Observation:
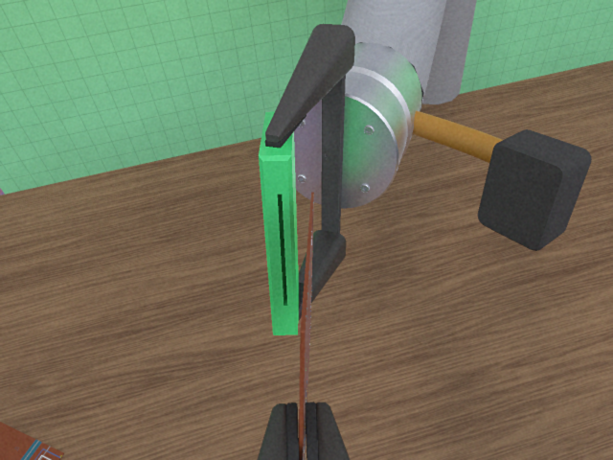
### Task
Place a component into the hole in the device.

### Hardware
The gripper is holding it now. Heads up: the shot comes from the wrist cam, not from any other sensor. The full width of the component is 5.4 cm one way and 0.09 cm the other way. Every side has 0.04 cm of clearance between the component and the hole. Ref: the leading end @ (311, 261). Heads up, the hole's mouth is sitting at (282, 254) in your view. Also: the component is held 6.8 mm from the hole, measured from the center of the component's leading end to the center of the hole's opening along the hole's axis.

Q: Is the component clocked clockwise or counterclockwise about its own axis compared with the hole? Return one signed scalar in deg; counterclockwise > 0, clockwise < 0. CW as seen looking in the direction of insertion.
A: -1.6
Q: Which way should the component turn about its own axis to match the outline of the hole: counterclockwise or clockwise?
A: Counterclockwise
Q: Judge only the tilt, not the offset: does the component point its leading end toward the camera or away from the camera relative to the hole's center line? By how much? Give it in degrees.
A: Away, 14.4°
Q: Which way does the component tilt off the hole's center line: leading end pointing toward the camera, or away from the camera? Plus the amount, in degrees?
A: Away, 14.4°
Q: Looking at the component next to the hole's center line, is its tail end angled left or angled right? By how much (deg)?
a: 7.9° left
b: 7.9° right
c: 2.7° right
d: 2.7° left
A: d
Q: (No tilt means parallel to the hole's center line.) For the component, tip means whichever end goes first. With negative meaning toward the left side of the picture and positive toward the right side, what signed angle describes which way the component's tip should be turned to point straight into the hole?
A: -2.7°
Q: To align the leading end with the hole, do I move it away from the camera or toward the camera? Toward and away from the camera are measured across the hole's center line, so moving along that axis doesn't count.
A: Away
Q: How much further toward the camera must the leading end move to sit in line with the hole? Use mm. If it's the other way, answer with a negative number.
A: -2.4
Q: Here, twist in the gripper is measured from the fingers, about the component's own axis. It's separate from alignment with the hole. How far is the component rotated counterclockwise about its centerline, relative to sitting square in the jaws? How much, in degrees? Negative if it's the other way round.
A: -2.3
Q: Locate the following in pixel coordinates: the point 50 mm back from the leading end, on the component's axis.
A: (306, 341)
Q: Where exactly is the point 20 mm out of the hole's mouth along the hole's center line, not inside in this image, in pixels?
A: (281, 290)
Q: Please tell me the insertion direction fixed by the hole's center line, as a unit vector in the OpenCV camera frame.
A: [0.00, -0.58, 0.81]
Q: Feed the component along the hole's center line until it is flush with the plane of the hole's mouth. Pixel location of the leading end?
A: (310, 250)
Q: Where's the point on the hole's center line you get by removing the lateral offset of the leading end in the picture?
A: (282, 266)
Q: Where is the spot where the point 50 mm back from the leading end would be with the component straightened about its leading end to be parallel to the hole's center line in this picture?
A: (314, 375)
